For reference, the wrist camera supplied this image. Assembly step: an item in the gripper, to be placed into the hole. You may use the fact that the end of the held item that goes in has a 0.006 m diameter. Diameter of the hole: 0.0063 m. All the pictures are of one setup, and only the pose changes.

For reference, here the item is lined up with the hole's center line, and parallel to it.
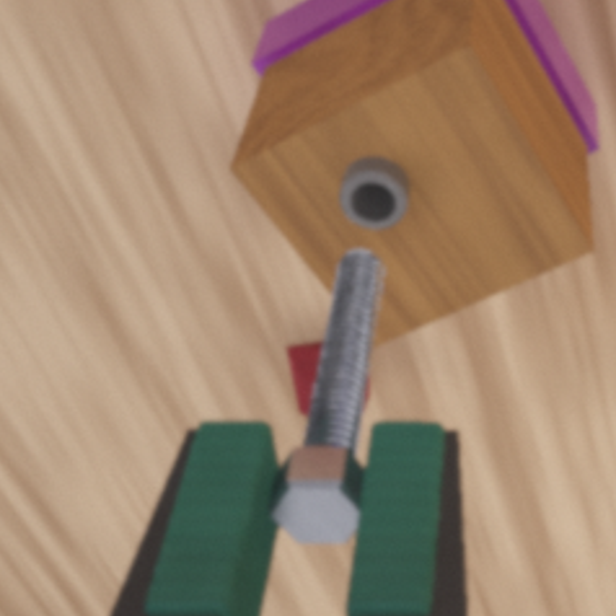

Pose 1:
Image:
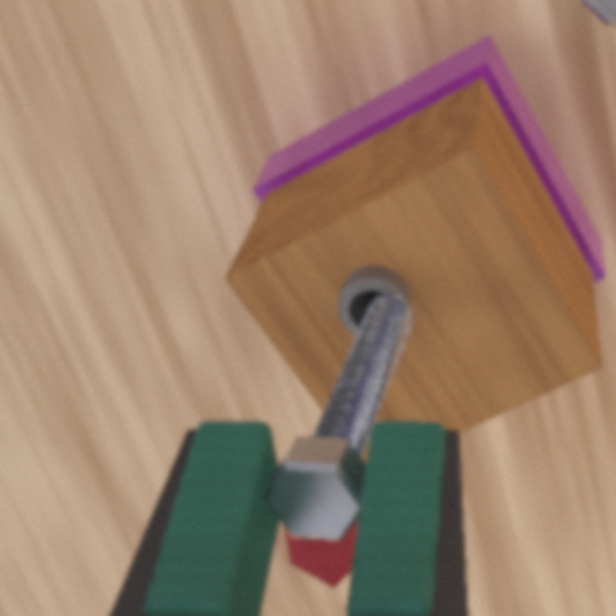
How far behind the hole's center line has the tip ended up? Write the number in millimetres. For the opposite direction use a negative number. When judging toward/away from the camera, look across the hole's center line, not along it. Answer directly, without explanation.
-0.7
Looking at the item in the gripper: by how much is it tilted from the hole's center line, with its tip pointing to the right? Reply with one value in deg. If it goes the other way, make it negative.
5
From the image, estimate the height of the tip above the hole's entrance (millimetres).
0.4 mm
